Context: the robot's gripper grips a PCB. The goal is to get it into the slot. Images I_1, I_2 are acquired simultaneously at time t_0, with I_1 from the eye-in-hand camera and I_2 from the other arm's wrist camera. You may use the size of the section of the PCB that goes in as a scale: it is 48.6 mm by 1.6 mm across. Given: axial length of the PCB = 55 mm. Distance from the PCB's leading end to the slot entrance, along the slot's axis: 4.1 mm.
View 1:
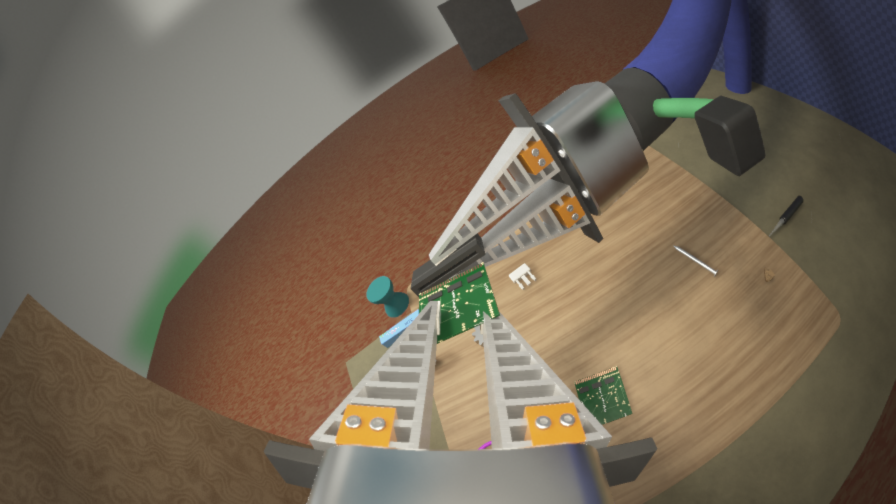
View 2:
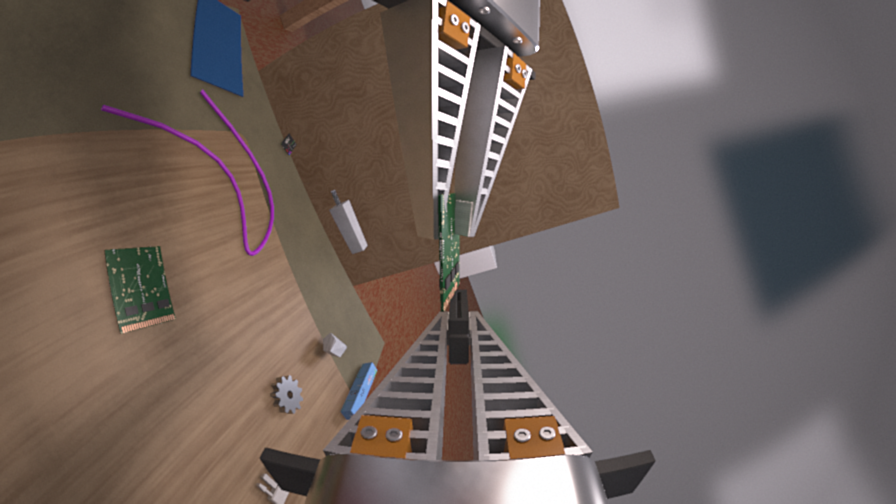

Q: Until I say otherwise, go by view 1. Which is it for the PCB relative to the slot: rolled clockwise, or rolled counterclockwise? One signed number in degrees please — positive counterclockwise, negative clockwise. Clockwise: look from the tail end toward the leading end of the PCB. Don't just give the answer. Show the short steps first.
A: Across its leading end, its midline runs from [420, 294] to [483, 263]
Matched to the slot, that would run from [423, 298] to [480, 259]
So it's rolled about 9° clockwise
Final answer: -9

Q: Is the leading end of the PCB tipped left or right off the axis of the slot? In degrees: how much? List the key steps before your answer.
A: Leading end at [451, 279]
50 mm back along its center line: [457, 327]
If it were straight, that would be at [452, 329]
The difference has a component of 4.7 px right
At about 1.86 px/mm, that's 4.7 / 1.86 = 2.5 mm
Its tail end leans asin(2.5 / 50) = 3° that way, so its leading end points left
Final answer: 3° left

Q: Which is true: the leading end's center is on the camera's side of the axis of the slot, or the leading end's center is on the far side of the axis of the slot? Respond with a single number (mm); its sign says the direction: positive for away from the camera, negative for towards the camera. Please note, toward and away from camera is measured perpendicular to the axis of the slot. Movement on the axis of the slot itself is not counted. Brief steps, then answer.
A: View 1: leading end at [451, 279], slot at [446, 272]
View 2: leading end at [451, 295], slot at [458, 302]
Let g be the gap along the axis, d the offset away from view 1's camera, and s the offset to the right in view 1
s ≈ 2.8 mm
In view 1 it looks 4.7 mm out along the axis: 0.53 g + 0.85 d - 0.01 s = 4.7
In view 2 it looks 3.8 mm out along the axis: 0.96 g + 0.18 d - 0.24 s = 3.8
Solving: g = 4.1 mm, d = 3.0 mm
Final answer: 3.0

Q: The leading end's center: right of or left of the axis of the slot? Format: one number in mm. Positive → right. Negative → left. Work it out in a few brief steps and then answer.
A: Leading end at [451, 279], slot at [446, 272]
Gap along the axis ≈ 4.1 mm
Pushed straight in, it lands at [450, 276]
Its miss has a component of 4.1 px right
Scale that way ≈ 1.49 px/mm
Offset = 4.1 / 1.49 = 2.8 mm
Final answer: 2.8

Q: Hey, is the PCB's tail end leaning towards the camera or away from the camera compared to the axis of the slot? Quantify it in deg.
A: 2° towards

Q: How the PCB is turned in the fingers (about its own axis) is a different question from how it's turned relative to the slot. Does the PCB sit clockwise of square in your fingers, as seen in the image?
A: No

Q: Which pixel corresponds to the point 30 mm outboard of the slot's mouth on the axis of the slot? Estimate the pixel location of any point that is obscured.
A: [447, 298]

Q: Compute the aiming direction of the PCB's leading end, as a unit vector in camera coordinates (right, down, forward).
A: [-0.06, -0.45, 0.89]

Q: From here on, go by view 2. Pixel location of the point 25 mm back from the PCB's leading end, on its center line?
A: [450, 250]

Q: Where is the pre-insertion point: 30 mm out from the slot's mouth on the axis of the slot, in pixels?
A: [458, 248]

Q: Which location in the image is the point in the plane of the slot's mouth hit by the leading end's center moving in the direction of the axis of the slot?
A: [451, 302]

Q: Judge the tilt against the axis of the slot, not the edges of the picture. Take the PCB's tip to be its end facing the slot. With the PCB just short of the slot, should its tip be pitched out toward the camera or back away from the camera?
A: Out toward the camera

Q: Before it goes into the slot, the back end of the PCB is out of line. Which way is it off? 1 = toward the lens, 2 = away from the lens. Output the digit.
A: 1
